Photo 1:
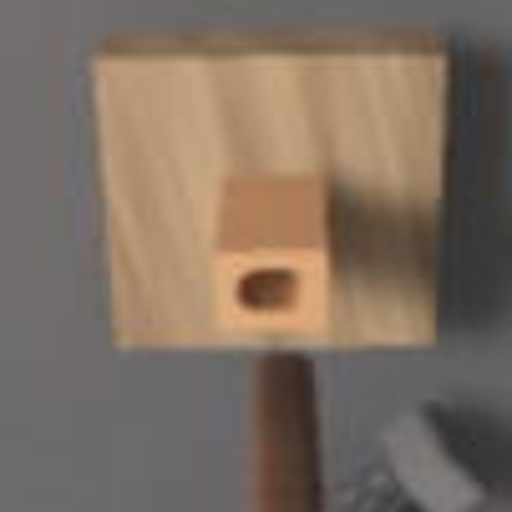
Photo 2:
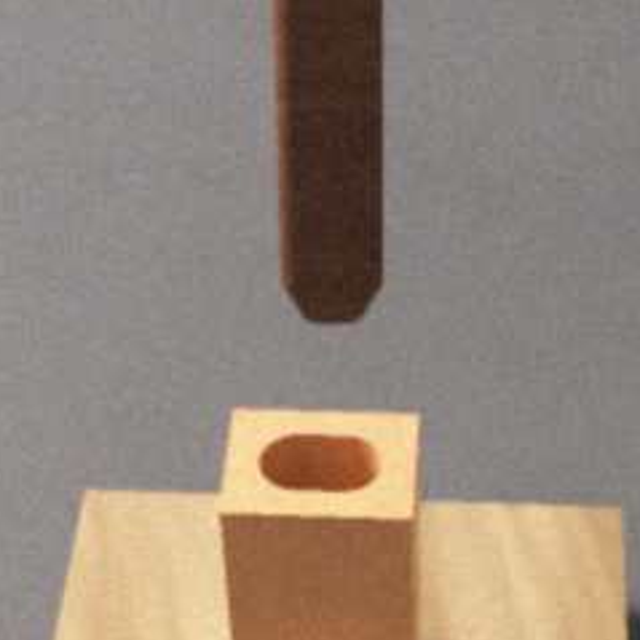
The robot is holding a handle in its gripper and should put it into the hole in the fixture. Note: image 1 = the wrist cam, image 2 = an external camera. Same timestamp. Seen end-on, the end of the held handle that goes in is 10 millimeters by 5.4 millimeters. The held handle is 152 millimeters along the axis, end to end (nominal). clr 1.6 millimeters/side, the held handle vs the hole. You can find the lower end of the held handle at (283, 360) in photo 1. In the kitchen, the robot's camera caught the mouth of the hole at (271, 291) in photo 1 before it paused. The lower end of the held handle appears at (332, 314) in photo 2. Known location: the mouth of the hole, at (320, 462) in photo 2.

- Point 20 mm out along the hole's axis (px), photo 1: (271, 342)
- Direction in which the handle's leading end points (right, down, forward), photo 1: [-0.02, -0.39, 0.92]
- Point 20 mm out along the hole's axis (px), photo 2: (313, 320)
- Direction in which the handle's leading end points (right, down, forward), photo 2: [0.06, 0.83, 0.56]
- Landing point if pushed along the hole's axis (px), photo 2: (339, 476)
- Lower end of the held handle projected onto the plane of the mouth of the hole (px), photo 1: (283, 300)
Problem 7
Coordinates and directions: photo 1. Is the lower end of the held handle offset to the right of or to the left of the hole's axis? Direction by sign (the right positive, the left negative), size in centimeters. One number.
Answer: +0.22
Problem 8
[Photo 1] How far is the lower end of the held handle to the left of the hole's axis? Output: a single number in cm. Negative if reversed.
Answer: -0.22
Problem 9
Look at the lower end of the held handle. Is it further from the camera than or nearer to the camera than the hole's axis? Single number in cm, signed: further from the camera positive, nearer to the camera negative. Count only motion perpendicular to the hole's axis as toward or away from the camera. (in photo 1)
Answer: +0.19
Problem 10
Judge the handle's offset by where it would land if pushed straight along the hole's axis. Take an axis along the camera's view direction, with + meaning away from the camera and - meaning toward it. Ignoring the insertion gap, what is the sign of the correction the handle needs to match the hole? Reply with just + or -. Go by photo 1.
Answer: -
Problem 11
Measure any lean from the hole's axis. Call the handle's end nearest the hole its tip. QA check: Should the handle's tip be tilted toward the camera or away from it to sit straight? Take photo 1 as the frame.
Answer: The tip should be tilted 7.2° toward the camera.
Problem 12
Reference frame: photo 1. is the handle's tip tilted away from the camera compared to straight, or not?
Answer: yes
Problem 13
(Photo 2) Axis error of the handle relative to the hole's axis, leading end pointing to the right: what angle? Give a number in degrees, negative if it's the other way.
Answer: -1.2
